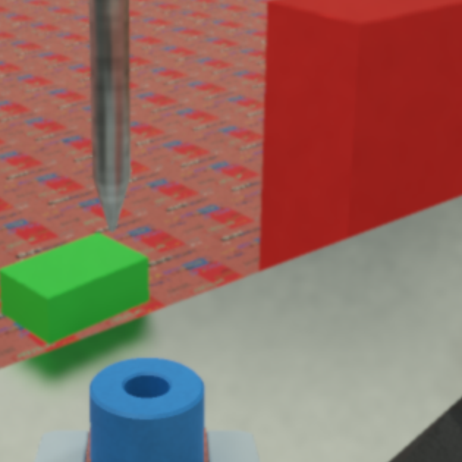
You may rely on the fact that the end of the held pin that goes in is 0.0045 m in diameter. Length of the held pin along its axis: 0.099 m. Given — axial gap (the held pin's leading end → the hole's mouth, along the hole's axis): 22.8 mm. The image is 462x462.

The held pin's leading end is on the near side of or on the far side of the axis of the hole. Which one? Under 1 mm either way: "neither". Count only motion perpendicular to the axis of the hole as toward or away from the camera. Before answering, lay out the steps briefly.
Leading end at (112, 231), hole at (146, 384)
Gap along the axis ≈ 22.8 mm
Pushed straight in, it lands at (114, 405)
Its miss has a component of 20.0 px to the near side
Scale that way ≈ 4.26 px/mm
Offset = 20.0 / 4.26 = 4.7 mm
Answer: Near side

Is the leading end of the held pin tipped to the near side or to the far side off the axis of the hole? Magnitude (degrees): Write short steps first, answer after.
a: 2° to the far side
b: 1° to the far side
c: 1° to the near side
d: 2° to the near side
Leading end at (112, 231)
20 mm back along its center line: (109, 61)
If it were straight, that would be at (110, 63)
The difference has a component of 1.7 px to the far side
At about 2.04 px/mm, that's 1.7 / 2.04 = 0.8 mm
Its tail end leans asin(0.8 / 20) = 2° that way, so its leading end points to the near side
Answer: d

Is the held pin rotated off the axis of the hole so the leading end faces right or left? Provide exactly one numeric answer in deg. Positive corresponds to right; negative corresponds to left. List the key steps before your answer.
Leading end at (112, 231)
20 mm back along its center line: (109, 61)
If it were straight, that would be at (110, 63)
The difference has a component of 0.4 px left
At about 8.99 px/mm, that's 0.4 / 8.99 = 0.0 mm
Its tail end leans asin(0.0 / 20) = 0° that way
Answer: 0

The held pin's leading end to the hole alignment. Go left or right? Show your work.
Leading end at (112, 231), hole at (146, 384)
Gap along the axis ≈ 22.8 mm
Pushed straight in, it lands at (114, 405)
Its miss has a component of 32.7 px left
Scale that way ≈ 8.06 px/mm
Offset = 32.7 / 8.06 = 4.1 mm
Answer: Right
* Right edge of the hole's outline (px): (169, 384)
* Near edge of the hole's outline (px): (147, 396)
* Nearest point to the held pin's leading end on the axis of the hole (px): (146, 215)
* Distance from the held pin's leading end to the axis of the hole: 6.2 mm
